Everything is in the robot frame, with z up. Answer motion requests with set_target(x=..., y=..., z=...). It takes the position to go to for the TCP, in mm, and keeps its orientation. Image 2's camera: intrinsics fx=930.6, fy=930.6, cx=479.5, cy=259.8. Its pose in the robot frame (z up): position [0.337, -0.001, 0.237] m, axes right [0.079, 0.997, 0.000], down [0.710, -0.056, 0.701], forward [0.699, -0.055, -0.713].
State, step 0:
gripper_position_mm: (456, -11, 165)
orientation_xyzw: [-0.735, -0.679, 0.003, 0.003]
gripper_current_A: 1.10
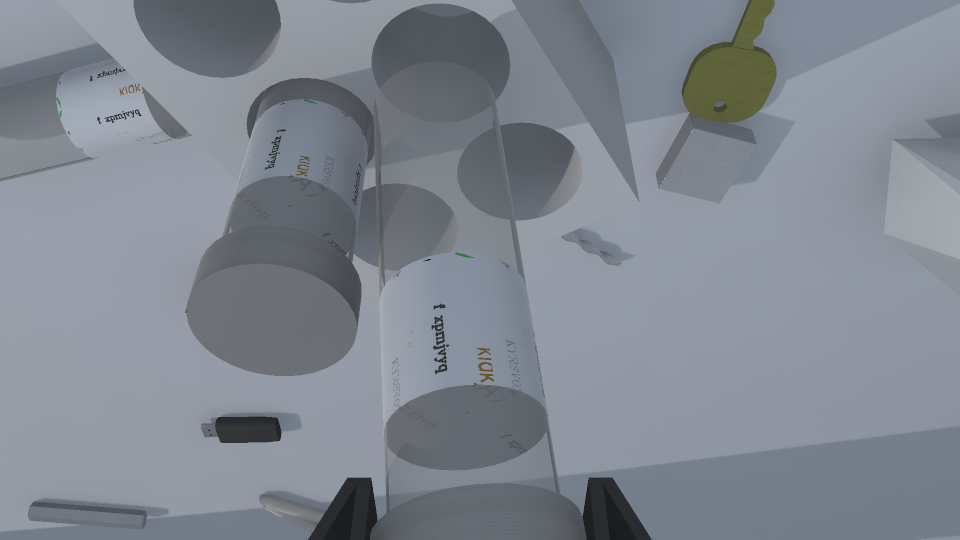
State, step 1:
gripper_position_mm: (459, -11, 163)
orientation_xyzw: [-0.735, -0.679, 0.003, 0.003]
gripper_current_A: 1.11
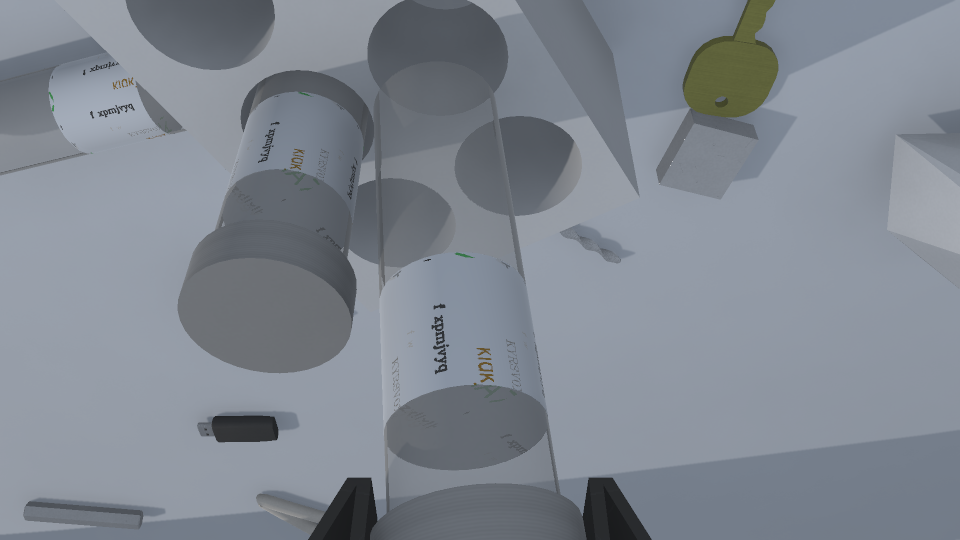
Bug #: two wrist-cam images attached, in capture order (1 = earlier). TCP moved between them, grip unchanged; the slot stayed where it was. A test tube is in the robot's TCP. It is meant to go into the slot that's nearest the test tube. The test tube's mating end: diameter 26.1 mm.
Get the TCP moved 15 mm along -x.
set_target(x=444, y=-11, z=163)
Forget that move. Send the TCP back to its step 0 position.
set_target(x=456, y=-11, z=165)
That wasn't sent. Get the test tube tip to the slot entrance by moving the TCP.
set_target(x=452, y=-10, z=155)
